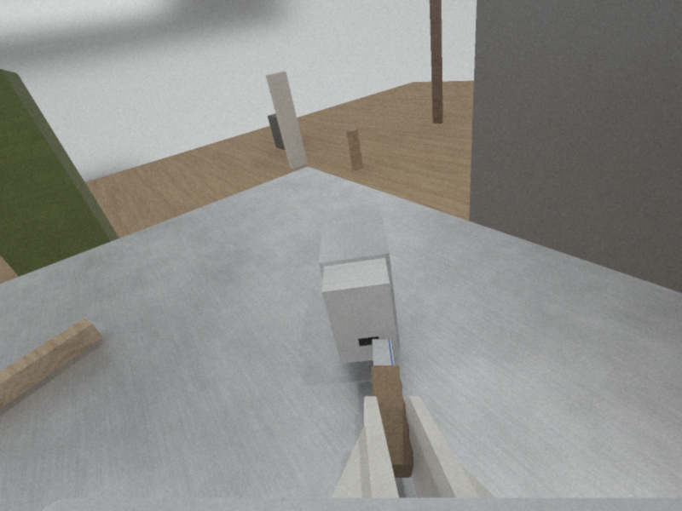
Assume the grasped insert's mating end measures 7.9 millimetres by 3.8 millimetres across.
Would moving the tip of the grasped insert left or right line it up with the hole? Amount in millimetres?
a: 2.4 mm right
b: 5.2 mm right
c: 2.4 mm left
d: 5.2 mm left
d
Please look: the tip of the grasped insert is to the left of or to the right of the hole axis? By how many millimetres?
right, 5.2 mm
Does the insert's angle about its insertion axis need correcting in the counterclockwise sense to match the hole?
Yes.
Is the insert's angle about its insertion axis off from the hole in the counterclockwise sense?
No.
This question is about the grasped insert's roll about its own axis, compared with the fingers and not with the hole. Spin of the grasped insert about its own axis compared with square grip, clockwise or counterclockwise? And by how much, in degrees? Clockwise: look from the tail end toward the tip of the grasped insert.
0 degrees
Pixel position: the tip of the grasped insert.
(381, 342)
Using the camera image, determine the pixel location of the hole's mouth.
(368, 341)
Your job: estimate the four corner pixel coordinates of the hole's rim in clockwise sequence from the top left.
(358, 339), (378, 336), (379, 343), (360, 345)
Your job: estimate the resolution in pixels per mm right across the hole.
2.3
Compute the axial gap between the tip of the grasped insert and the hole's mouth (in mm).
0.9 mm
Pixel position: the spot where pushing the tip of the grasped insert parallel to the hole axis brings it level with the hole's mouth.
(381, 340)
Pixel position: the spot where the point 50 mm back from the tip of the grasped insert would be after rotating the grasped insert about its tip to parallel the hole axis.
(395, 466)
